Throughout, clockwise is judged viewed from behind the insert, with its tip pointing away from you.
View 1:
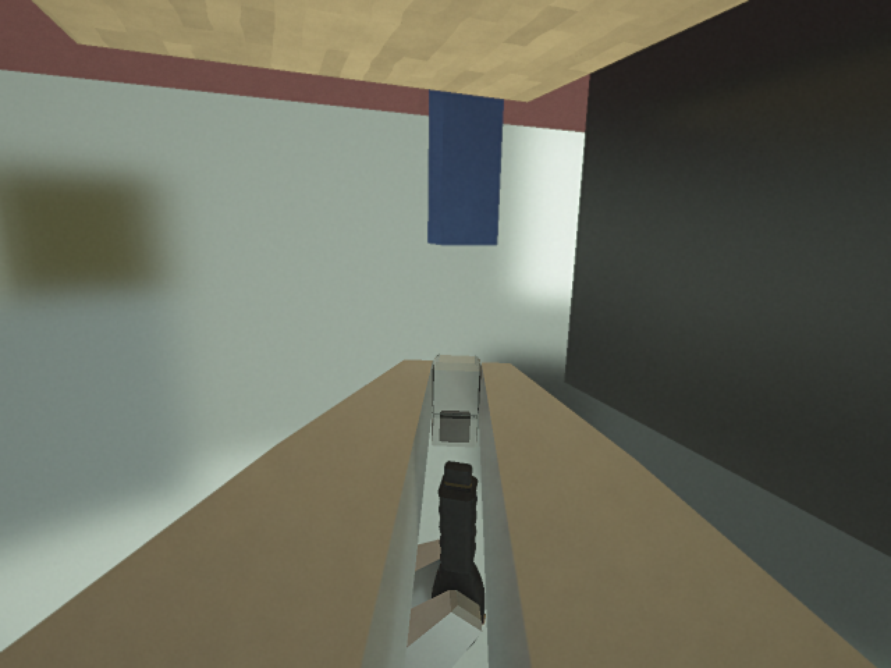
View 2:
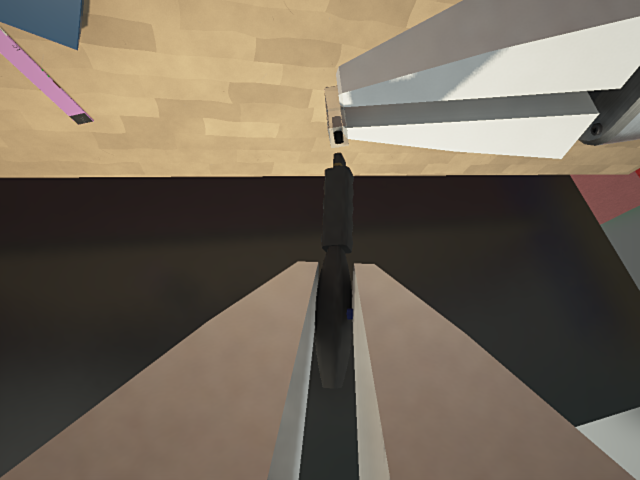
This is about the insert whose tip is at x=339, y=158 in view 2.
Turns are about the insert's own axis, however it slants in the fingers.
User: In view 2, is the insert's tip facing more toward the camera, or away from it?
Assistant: away
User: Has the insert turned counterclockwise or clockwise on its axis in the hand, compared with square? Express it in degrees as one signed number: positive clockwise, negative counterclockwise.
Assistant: -18
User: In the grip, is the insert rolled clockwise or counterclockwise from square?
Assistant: counterclockwise
